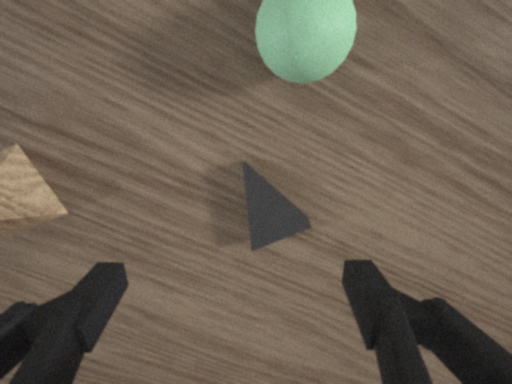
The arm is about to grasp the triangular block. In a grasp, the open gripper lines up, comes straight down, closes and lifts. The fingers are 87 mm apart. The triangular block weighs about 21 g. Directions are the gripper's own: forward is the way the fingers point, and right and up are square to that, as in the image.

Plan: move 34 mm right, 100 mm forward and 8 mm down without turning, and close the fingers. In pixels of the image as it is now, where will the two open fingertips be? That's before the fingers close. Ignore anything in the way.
(230, 190) and (353, 188)

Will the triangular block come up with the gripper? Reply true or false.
true

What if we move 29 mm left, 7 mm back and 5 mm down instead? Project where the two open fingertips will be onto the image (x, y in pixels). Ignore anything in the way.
(49, 296) and (271, 293)

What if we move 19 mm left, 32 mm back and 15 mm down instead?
(39, 374) and (304, 372)

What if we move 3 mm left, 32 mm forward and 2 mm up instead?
(145, 229) and (320, 227)

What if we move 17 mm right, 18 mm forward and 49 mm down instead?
(189, 326) and (356, 324)

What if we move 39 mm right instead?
(224, 272) and (440, 270)

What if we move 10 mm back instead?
(116, 291) and (349, 289)

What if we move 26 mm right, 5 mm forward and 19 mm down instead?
(196, 301) and (393, 299)
